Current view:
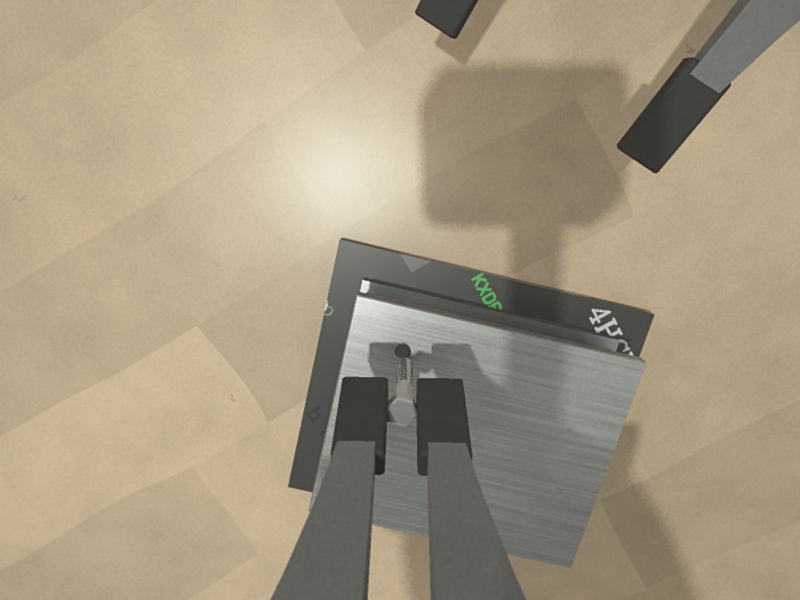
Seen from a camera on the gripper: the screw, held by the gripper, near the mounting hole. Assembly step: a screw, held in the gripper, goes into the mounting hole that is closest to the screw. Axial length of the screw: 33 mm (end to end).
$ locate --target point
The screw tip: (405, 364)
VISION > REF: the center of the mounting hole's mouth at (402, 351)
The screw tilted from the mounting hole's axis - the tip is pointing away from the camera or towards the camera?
away

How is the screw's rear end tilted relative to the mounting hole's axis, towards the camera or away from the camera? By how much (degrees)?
towards, 2 degrees

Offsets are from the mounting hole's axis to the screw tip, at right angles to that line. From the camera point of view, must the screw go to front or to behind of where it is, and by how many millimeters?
To front, 3.0 mm
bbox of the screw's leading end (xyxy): [398, 357, 412, 370]
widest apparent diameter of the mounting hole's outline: 16 px
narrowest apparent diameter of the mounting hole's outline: 15 px
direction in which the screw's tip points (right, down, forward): [0.04, -0.20, 0.98]
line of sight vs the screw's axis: 19 degrees
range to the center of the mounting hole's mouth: 15.3 cm
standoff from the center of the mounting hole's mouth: 2.5 mm
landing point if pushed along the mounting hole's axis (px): (405, 361)
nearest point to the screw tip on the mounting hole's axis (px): (402, 354)
